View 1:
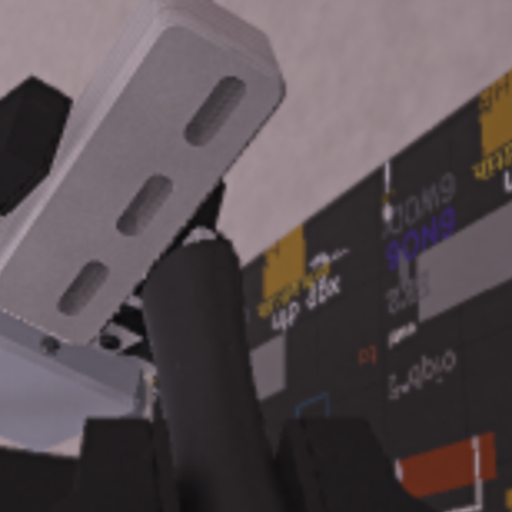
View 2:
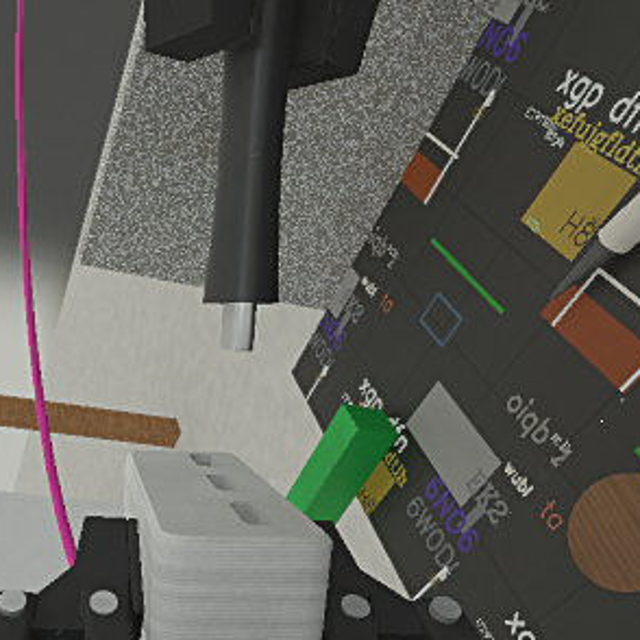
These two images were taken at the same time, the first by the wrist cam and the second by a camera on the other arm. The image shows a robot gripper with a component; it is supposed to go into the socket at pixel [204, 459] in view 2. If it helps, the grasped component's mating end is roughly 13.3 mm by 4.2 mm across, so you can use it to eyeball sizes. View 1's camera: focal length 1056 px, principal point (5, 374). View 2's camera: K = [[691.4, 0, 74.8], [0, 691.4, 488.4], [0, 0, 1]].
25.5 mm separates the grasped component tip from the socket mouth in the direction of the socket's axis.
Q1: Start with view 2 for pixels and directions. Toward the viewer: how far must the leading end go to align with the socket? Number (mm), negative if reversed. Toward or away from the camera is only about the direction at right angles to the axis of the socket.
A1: -14.7
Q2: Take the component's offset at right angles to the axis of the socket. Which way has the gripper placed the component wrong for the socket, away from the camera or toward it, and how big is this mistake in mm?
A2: Toward the camera, 14.7 mm.
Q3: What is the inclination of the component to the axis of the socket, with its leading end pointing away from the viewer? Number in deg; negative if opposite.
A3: 0
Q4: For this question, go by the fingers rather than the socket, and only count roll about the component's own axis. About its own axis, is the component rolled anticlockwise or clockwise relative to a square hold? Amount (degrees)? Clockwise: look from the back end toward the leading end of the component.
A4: clockwise, 30°
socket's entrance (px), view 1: (214, 112)
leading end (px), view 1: (185, 257)
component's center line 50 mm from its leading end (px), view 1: (218, 462)
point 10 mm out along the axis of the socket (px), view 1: (220, 137)
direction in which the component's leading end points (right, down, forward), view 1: [0.05, -0.63, 0.77]
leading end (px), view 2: (236, 350)
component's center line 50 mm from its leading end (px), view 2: (256, 70)
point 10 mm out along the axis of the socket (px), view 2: (207, 416)
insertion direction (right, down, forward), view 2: [-0.02, 0.97, 0.24]
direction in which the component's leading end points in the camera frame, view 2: [-0.02, 0.97, 0.24]
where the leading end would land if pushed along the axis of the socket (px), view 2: (227, 474)
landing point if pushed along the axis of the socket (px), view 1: (174, 183)
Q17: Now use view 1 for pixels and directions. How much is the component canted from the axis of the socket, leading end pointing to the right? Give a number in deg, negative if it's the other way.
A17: 0
